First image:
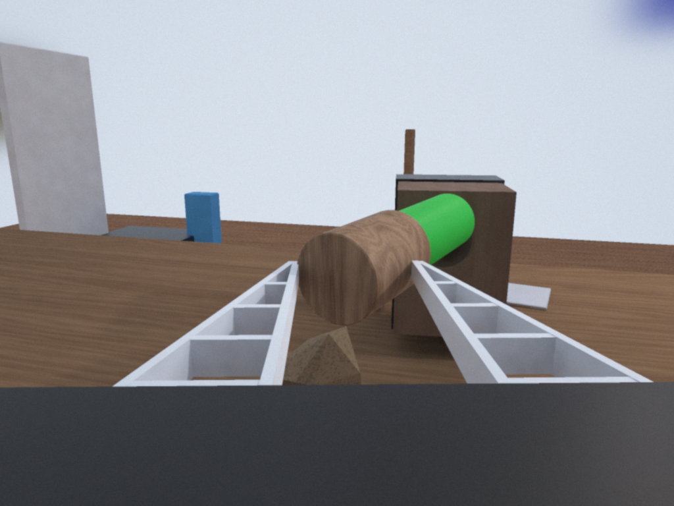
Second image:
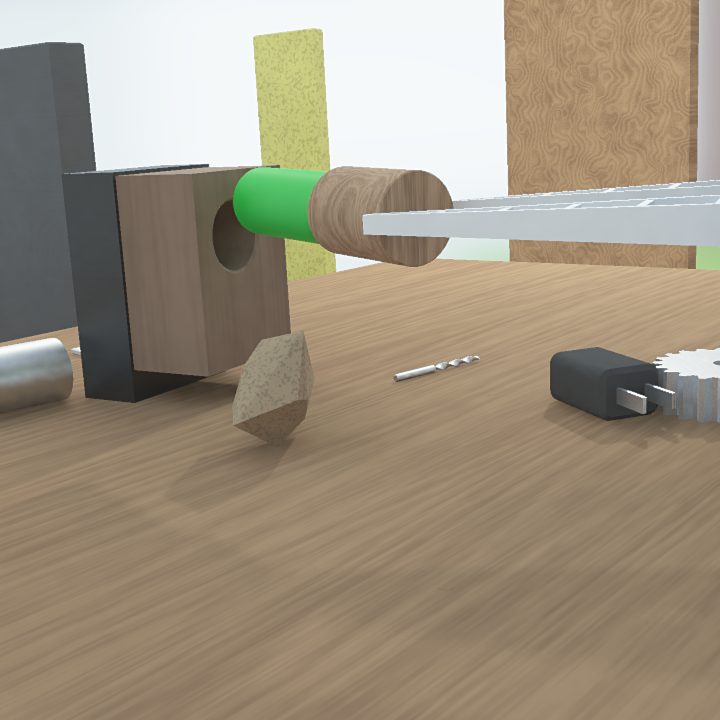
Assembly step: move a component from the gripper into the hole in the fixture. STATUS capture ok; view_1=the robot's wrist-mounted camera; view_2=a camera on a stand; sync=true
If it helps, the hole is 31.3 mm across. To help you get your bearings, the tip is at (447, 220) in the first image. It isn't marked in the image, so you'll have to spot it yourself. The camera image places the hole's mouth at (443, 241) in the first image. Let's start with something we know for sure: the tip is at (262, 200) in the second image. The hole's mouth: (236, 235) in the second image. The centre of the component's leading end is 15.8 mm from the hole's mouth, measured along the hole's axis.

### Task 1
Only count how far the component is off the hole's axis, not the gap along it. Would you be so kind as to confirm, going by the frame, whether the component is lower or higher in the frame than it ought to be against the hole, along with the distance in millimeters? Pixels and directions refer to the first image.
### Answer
Higher, 15 mm

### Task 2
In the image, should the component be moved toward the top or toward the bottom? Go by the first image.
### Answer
Bottom

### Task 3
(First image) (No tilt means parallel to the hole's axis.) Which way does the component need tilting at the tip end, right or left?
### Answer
Left

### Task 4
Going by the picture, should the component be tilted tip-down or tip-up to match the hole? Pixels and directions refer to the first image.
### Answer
tip-down

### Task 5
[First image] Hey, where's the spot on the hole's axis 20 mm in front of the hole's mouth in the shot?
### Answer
(446, 250)

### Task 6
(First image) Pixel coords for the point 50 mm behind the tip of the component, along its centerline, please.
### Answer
(407, 241)

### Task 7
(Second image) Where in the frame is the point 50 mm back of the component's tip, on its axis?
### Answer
(324, 208)

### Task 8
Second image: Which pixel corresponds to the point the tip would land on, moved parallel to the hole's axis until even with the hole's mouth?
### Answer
(233, 201)

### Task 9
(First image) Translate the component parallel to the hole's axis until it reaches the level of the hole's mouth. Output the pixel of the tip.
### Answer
(445, 215)
